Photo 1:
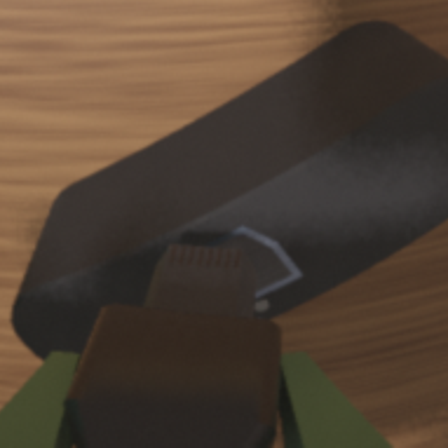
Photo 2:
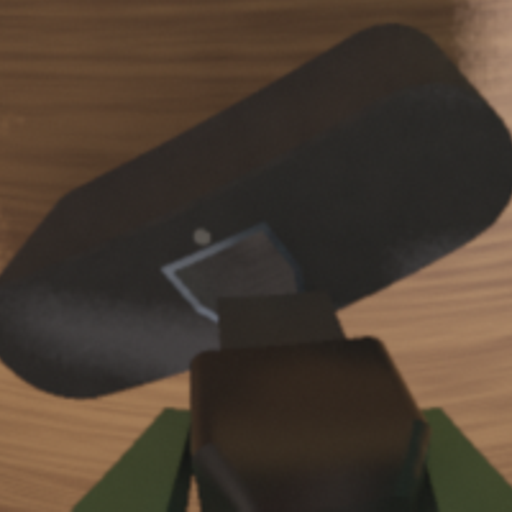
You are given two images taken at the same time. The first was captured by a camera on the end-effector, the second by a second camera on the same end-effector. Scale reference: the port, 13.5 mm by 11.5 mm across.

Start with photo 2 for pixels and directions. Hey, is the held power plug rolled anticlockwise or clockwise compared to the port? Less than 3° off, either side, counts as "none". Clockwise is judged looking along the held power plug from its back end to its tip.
Clockwise

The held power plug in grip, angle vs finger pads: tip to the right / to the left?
Left

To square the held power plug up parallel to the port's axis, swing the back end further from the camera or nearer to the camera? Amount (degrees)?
Further, 6°

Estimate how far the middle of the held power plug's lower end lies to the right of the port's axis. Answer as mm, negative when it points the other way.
4

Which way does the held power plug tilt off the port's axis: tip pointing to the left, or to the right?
Left

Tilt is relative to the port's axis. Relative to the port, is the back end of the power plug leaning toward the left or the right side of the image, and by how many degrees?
Toward the right side, 9 degrees

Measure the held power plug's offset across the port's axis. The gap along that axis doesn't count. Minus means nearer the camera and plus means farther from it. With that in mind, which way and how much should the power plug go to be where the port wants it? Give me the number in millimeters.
-3 mm

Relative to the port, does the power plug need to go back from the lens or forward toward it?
Forward toward the lens, 3 mm.
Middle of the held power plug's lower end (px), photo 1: (206, 274)
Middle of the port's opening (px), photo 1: (232, 271)
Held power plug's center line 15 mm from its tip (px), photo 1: (189, 360)
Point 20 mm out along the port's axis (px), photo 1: (246, 372)
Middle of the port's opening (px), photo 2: (241, 283)
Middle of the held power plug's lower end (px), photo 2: (272, 329)
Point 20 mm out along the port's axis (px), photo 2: (224, 392)
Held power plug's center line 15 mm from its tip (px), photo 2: (291, 406)
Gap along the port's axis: 5 mm
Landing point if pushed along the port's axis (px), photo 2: (274, 306)
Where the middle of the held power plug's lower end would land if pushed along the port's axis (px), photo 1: (205, 253)
